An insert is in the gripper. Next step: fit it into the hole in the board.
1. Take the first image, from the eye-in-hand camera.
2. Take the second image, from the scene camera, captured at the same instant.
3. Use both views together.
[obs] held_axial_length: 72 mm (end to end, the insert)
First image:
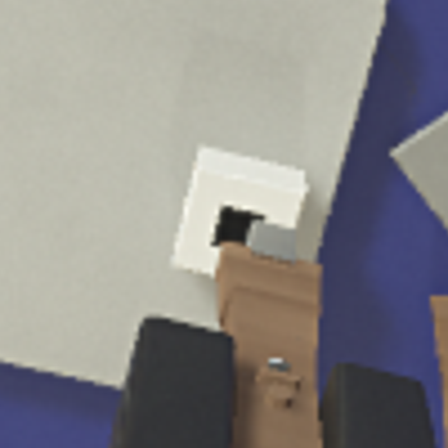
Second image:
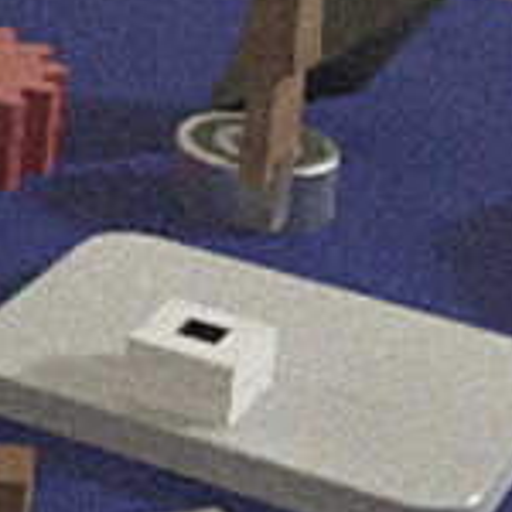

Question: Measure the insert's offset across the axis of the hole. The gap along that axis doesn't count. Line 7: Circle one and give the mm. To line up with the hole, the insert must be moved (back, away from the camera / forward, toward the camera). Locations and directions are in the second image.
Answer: Back, away from the camera, 5.5 mm

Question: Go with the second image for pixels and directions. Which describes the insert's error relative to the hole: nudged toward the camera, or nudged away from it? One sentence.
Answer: It's nudged toward the camera.

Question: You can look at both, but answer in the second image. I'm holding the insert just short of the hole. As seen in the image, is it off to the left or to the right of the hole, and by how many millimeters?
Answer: To the right, 6.8 mm
